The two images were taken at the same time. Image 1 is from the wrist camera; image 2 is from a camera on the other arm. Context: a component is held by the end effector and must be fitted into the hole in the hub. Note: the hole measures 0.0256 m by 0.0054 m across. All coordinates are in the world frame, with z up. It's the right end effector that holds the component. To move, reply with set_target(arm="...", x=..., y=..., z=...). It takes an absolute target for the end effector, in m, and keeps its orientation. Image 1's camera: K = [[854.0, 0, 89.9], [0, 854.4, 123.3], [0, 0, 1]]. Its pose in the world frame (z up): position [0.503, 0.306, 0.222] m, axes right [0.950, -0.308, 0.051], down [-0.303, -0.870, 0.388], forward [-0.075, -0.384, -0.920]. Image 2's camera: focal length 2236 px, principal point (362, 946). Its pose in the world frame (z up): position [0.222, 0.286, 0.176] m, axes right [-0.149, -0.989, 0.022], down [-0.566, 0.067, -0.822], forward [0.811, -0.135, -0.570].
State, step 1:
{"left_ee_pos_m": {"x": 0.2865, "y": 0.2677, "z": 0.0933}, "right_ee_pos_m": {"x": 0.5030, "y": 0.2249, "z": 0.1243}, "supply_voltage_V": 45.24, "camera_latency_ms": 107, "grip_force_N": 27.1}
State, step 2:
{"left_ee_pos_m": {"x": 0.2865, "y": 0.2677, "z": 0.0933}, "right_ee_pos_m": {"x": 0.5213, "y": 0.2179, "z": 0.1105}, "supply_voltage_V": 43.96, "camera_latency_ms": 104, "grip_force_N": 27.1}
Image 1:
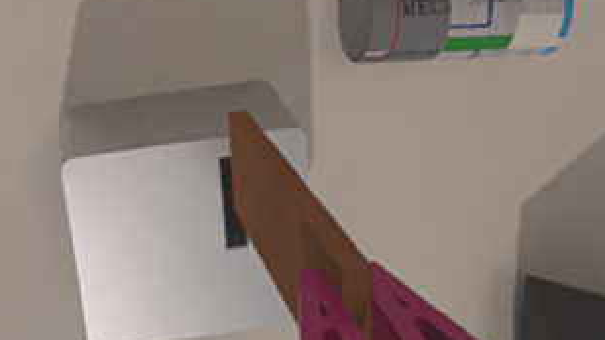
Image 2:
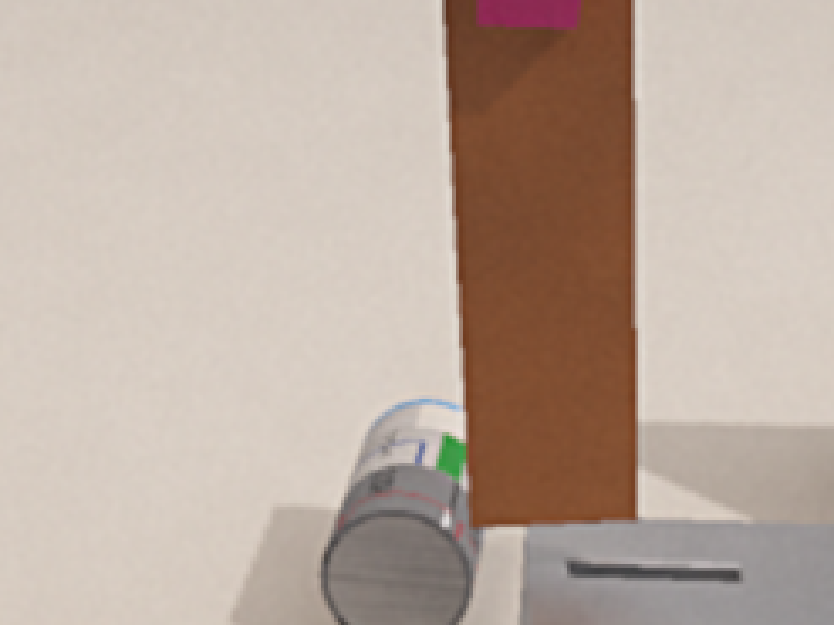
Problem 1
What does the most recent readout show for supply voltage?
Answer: 43.96 V
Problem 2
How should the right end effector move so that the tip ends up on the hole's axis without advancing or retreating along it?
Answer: set_target(arm="right", x=0.5177, y=0.2031, z=0.1105)
